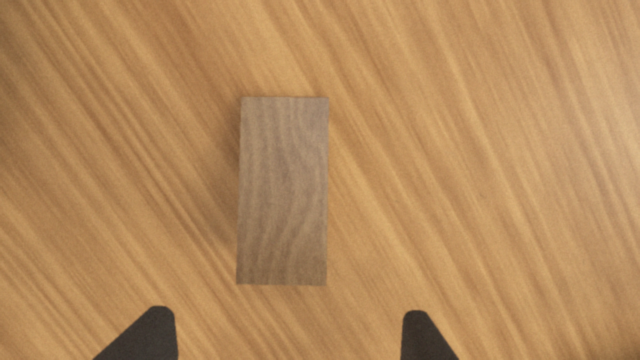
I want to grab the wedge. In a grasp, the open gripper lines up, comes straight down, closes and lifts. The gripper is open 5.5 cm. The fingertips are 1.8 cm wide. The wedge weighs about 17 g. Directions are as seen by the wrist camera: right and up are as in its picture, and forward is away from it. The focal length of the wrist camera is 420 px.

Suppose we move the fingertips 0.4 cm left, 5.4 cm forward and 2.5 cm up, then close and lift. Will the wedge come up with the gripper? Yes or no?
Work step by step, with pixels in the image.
Open fingertips: (215, 216) and (362, 217)
Their height above the table: 0.7 cm
Way in: clear.
The fingers overlap it by 1.6 cm from their tips.
Width at the pads: 3.0 cm
Once gripped, the pads press on it head-on.
Weight: about 17 g
Center of mass: (285, 206), 0.5 cm horizontally from the middle of where it's gripped
The pads can hold that.
Answer: Yes

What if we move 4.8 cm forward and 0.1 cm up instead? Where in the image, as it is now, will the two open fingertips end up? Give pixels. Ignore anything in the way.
(222, 283) and (375, 286)
